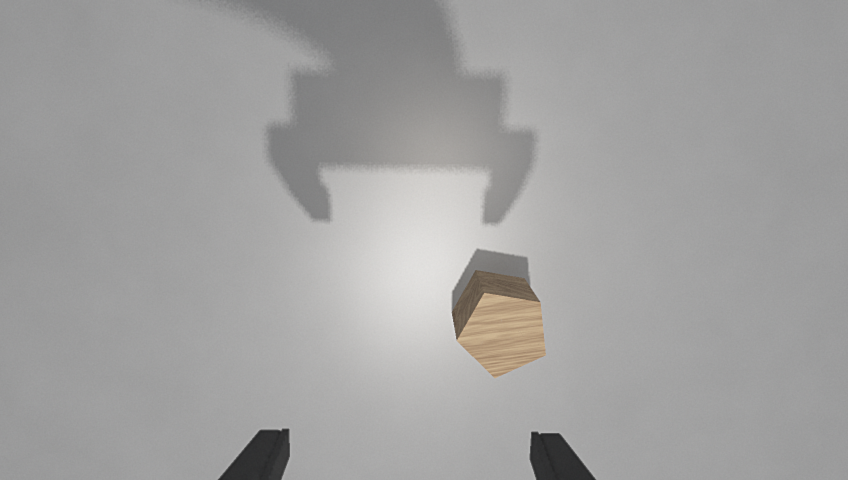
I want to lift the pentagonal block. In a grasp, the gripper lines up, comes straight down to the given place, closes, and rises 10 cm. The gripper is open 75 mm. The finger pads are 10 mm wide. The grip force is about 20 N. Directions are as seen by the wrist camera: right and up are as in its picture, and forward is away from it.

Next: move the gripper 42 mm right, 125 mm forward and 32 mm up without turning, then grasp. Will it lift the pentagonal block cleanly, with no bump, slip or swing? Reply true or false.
true

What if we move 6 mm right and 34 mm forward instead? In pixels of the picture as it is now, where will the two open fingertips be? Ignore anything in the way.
[327, 409] and [529, 412]

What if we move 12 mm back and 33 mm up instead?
[279, 342] and [536, 346]

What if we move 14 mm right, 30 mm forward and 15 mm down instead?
[347, 453] and [552, 455]
